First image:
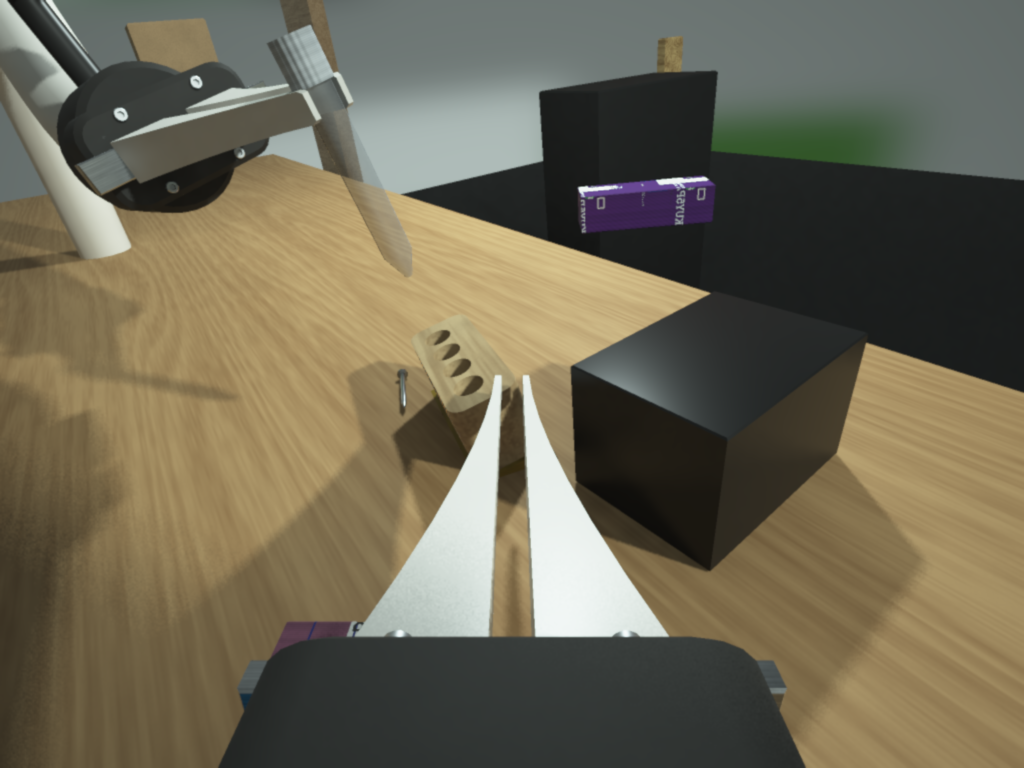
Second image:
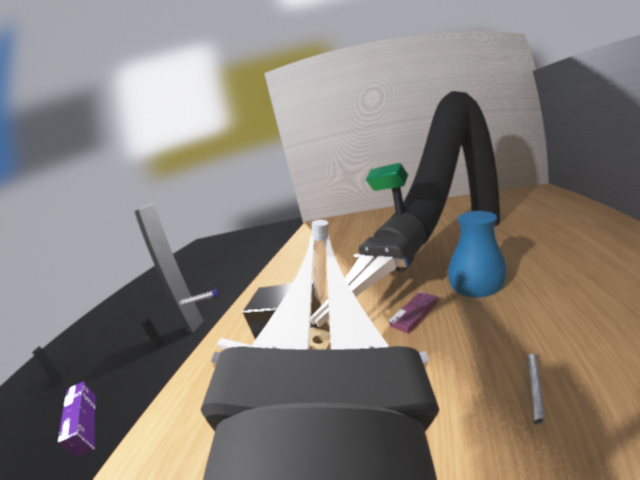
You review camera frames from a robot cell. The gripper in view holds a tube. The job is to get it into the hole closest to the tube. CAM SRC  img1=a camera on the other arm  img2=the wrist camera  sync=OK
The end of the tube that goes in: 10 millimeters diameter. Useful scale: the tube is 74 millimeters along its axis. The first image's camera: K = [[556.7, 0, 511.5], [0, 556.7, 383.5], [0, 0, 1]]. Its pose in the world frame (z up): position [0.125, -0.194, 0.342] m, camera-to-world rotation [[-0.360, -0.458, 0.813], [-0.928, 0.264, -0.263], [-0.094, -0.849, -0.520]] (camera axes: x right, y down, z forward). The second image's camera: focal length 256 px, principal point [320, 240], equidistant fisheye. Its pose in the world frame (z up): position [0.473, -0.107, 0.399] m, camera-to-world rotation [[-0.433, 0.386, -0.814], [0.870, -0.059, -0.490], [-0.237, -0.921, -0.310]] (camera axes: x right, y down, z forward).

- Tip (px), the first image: [409, 275]
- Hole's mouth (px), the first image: [468, 385]
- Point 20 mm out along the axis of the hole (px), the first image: [450, 344]
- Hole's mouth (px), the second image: [318, 339]
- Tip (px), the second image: [319, 300]
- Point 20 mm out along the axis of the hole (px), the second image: [317, 325]
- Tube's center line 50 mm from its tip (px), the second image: [319, 251]
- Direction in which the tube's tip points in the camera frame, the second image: [0.00, 0.91, 0.41]
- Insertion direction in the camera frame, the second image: [0.03, 0.91, 0.41]
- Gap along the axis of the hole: 51.6 mm
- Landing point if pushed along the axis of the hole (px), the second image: [321, 339]
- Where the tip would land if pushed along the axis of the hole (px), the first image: [462, 390]
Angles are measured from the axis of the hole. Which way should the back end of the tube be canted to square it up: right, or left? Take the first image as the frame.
It should be canted right.
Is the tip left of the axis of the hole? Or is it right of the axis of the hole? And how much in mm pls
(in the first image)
Left, 3.0 mm
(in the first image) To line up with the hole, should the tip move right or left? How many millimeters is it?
Right, 3.0 mm
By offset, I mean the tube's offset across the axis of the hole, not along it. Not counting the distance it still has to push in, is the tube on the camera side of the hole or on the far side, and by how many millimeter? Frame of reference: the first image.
On the camera side, 1.5 mm.
